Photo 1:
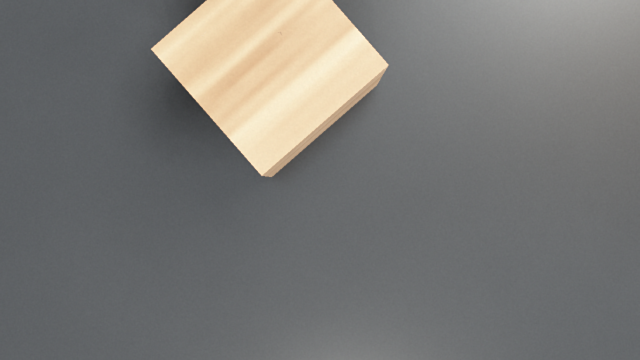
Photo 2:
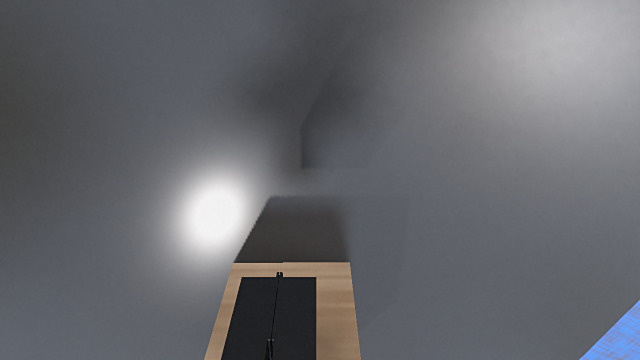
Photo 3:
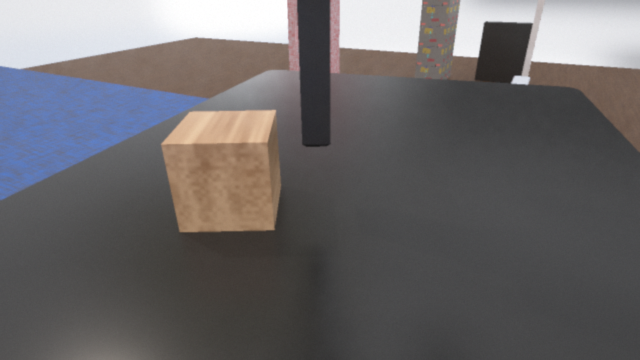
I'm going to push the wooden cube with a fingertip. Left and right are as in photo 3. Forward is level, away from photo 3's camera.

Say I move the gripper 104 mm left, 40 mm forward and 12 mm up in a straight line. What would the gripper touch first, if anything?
The wooden cube
